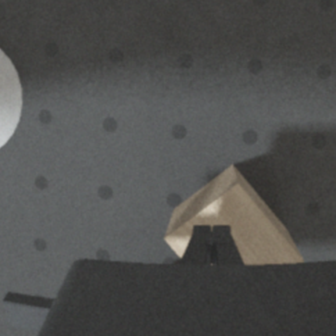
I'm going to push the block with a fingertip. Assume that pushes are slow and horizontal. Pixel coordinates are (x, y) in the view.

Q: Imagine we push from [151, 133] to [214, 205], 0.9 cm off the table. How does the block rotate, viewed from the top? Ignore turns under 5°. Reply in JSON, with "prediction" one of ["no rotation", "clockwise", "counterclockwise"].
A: {"prediction": "no rotation"}
